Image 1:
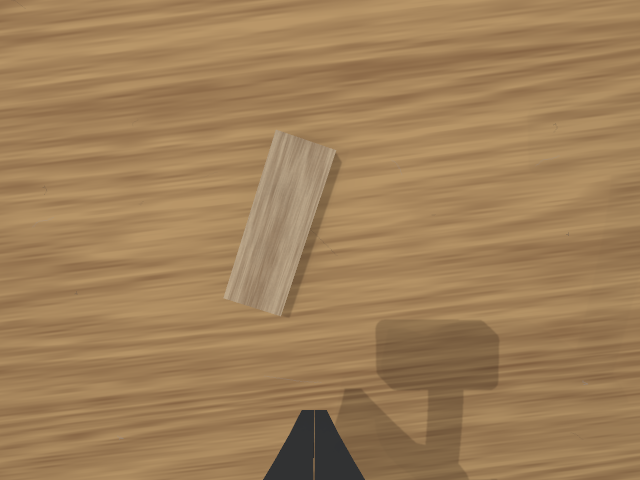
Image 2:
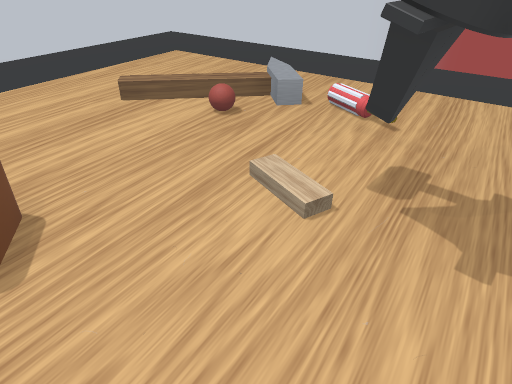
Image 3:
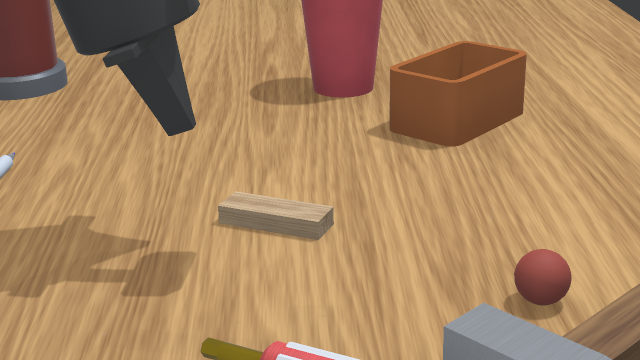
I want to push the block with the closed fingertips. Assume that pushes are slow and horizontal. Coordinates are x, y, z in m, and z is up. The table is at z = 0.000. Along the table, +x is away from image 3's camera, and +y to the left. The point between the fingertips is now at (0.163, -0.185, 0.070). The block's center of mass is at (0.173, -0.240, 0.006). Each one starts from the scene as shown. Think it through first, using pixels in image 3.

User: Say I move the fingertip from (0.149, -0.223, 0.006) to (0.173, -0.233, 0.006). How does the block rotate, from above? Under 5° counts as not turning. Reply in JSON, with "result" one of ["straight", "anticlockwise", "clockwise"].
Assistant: Center of mass: (275, 214)
Path: (247, 231) to (266, 215)
Looking along the push, its line passes 0.006 m left of the center of mass.
Pushing on the left turns it clockwise.
Answer: {"result": "clockwise"}

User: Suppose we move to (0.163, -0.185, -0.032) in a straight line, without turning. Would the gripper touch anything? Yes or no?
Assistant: Path of the gripper's tip: (182, 131) to (194, 276)
Height above the table: 0.070 m to -0.032 m
After 0.068 m, a finger hits the table at (180, 234).
Answer: Yes
